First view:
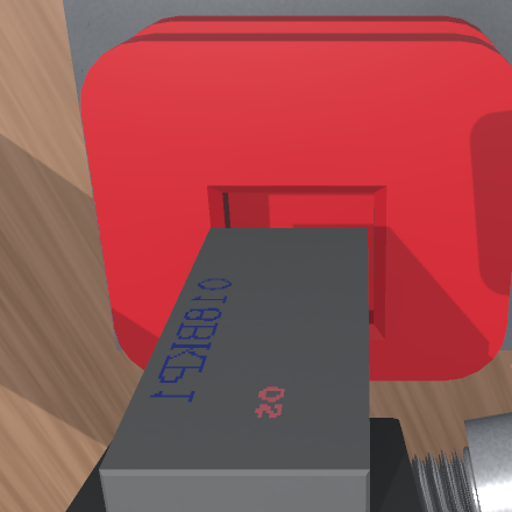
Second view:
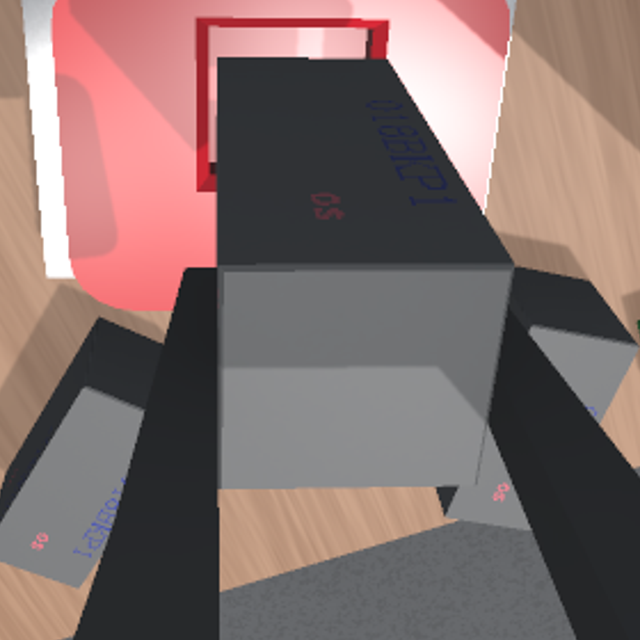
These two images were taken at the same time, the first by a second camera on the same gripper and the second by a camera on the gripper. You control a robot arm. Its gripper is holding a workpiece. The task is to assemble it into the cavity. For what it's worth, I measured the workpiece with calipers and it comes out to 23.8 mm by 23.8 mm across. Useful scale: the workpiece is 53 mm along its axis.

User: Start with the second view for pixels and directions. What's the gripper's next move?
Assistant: It's lined up and straight, so push it straight in.
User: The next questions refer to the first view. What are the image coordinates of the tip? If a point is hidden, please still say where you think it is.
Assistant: [292, 296]
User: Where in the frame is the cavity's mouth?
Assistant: [299, 266]
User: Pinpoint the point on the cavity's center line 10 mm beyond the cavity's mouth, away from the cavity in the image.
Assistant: [295, 294]
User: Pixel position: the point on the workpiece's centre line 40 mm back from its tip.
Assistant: [260, 472]
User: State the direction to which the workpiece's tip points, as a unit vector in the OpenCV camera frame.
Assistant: [0.00, -0.40, 0.91]
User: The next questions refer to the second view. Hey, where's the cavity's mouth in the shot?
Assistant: [289, 108]
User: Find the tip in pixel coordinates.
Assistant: [298, 135]
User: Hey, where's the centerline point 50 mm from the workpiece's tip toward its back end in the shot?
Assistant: [351, 359]
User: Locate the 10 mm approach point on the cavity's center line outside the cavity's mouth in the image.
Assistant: [295, 134]
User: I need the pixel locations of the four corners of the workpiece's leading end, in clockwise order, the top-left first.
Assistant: [216, 56], [387, 57], [373, 207], [216, 207]
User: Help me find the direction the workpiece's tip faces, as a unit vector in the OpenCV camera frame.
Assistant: [-0.04, -0.39, 0.92]
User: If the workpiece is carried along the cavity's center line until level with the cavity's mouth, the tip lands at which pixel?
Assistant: [292, 108]
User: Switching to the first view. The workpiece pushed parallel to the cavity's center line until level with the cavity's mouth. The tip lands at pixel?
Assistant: [297, 266]
